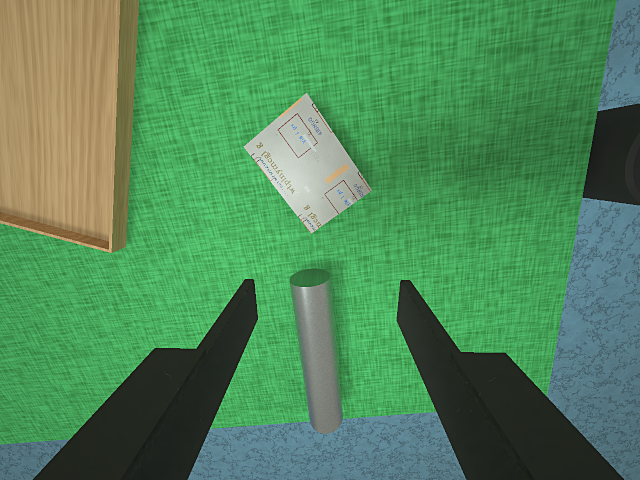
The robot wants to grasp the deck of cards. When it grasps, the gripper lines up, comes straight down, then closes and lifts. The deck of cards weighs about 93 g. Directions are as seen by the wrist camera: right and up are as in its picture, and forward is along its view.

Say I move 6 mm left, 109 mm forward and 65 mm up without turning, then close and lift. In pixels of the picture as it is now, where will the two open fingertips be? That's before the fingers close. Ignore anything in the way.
(280, 200) and (353, 199)

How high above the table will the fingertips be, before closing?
10 mm

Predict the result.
A finger hits the deck of cards on the way in.
